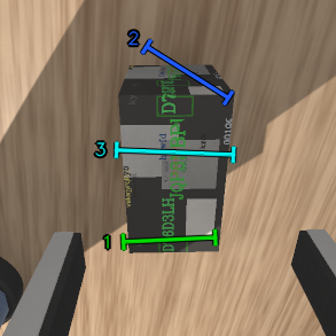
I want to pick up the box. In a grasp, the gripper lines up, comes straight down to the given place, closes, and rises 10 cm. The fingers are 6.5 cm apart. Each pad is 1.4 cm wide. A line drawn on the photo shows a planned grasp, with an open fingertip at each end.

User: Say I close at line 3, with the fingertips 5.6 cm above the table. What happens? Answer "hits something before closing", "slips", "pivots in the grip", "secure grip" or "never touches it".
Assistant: secure grip
